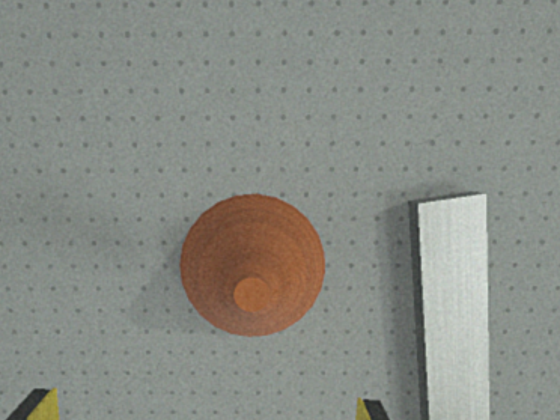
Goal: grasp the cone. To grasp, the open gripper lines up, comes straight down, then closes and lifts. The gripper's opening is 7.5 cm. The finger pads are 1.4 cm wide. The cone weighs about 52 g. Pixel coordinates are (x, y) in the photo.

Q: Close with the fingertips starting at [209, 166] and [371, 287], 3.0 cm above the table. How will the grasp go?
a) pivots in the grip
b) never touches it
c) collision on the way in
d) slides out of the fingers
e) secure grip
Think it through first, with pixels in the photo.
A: Way in: clear.
Between the pads: nothing. They close 0.4 cm to the side of it.
Answer: b
